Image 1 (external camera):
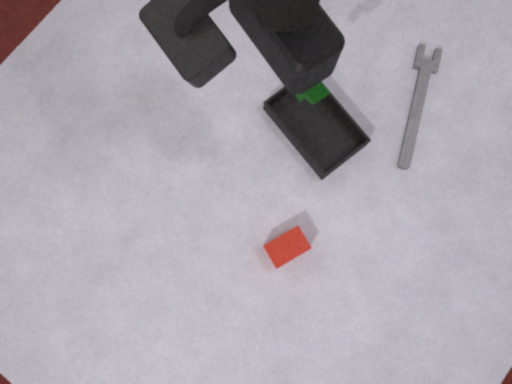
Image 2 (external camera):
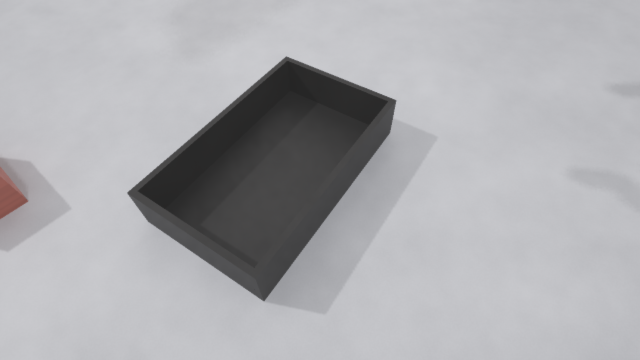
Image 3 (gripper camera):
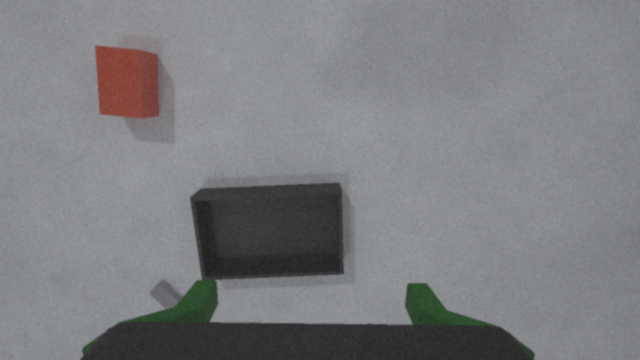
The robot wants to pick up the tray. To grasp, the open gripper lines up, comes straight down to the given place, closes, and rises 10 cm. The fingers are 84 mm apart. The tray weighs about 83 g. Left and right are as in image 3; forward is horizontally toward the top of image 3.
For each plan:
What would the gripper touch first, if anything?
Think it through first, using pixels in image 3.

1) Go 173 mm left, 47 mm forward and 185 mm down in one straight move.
Path of the gripper's tip: [312, 294] to [131, 137]
Height above the table: 208 mm to 24 mm
Nothing is in the way.
Answer: Nothing
